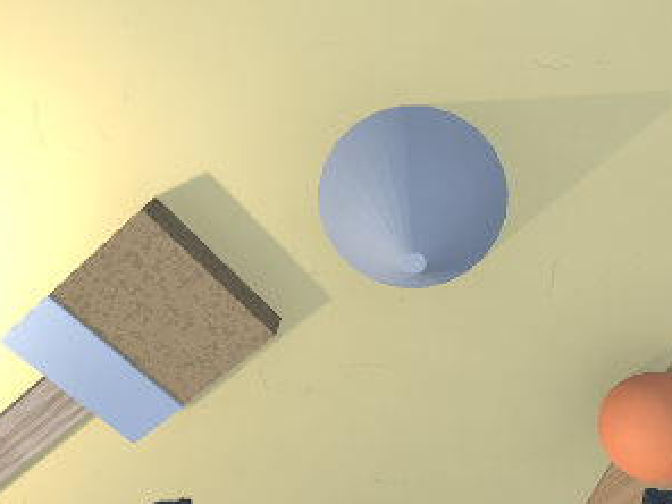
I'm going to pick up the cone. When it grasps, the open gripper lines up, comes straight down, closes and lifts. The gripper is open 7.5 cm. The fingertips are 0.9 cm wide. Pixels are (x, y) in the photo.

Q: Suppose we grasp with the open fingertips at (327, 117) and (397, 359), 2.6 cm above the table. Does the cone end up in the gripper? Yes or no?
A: No
